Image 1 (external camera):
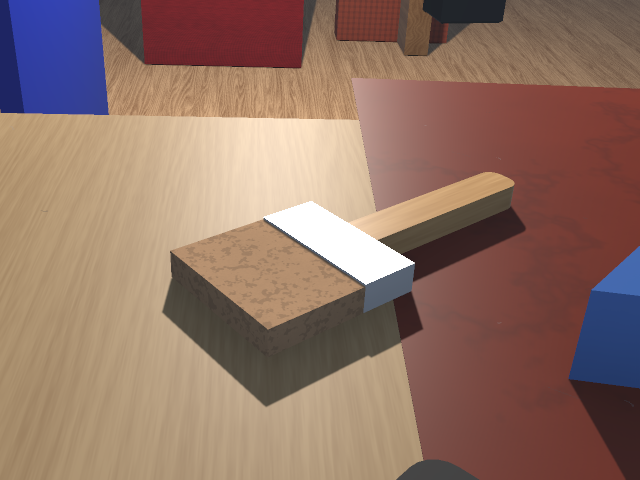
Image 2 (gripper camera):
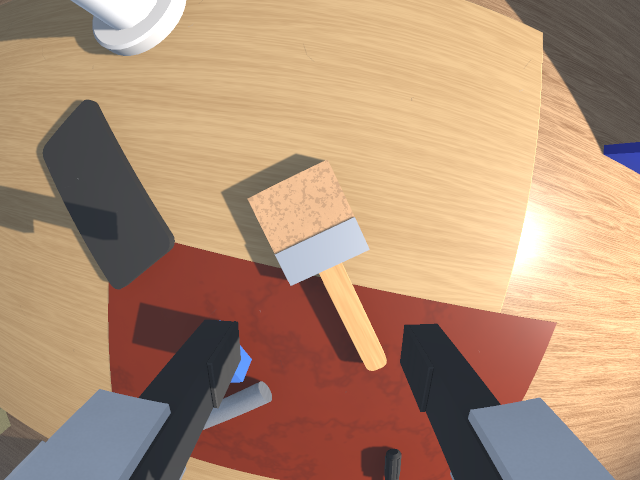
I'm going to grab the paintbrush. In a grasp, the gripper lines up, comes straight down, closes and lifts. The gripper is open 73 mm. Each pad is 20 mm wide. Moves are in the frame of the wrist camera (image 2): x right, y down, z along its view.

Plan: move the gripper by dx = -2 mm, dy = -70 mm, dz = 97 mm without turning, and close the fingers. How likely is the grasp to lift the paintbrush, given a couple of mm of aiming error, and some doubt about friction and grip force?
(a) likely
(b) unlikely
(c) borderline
b

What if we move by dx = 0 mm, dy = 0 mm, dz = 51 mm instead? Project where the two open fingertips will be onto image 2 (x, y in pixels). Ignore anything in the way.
(259, 315) and (381, 318)

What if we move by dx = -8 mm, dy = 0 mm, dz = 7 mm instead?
(226, 335) and (381, 340)

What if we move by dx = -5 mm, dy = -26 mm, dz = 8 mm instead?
(231, 281) and (389, 284)

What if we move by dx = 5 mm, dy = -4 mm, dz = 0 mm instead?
(251, 332) and (413, 334)
